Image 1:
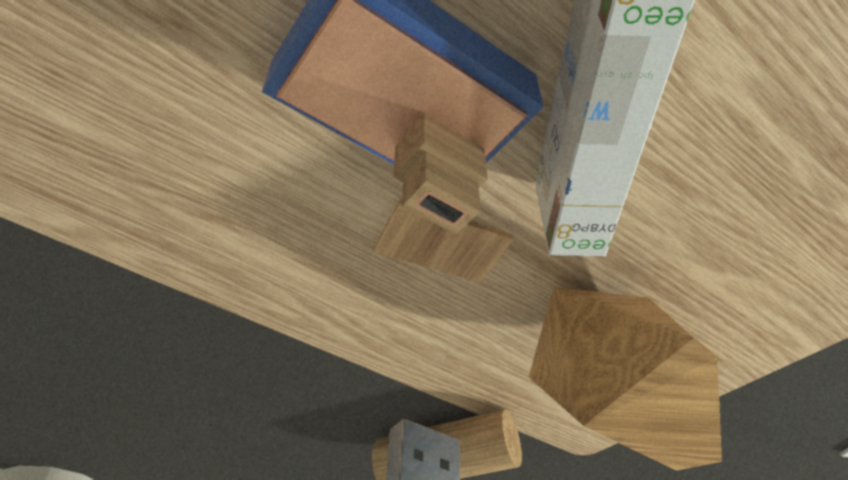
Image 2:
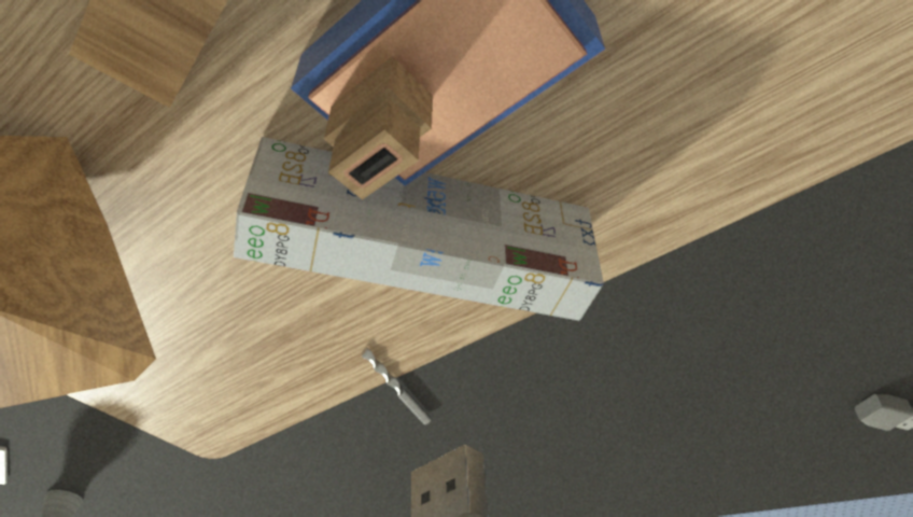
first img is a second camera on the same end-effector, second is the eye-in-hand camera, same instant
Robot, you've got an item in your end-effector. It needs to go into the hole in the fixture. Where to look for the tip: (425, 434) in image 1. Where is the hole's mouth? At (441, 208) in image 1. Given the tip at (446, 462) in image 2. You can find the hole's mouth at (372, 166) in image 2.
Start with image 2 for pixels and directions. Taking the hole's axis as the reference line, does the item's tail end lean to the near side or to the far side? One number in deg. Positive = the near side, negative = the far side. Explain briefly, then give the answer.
If it were straight, the item would be seen about 63° from end-on
It's seen about 61° from end-on
Its tail end leans 63 - 61 = 2° to the near side, so its tip points to the far side
Answer: +2
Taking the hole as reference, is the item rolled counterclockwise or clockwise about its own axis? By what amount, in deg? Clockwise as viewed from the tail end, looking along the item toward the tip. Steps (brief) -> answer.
Across its tip, its midline runs from (419, 475) to (474, 448)
Matched to the hole, that would run from (419, 475) to (475, 448)
So it's rolled about 2° counterclockwise
Answer: 2° counterclockwise
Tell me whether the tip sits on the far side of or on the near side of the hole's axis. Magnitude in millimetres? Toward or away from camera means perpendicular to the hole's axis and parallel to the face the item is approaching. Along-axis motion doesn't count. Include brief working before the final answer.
Image 2: tip at (446, 462), hole at (372, 166)
Image 1: tip at (425, 434), hole at (441, 208)
Let g be the gap along the axis, d the offset away from image 2's camera, and s the offset to the right in image 2
s ≈ 18.2 mm
In image 2 it looks 44.9 mm out along the axis: 0.63 g + 0.78 d - 0.07 s = 44.9
In image 1 it looks -4.0 mm across the axis (right is positive): 1.0 d - 0.1 s = -4.0
Solving: g = 76.0 mm, d = -2.2 mm
Answer: 2.2 mm to the near side
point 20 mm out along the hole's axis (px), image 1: (443, 262)
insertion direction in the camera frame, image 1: [0.00, -0.72, 0.69]
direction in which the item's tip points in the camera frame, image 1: [0.03, -0.69, 0.72]
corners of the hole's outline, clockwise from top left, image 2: (347, 173), (384, 146), (399, 159), (362, 185)
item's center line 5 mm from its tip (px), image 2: (447, 491)
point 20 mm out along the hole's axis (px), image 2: (365, 223)
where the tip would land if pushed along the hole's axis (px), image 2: (449, 165)
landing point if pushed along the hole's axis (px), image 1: (424, 158)
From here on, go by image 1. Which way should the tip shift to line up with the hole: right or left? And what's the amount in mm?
4.3 mm right
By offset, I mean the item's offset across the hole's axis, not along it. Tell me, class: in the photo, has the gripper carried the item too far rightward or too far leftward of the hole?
It has carried it too far leftward.
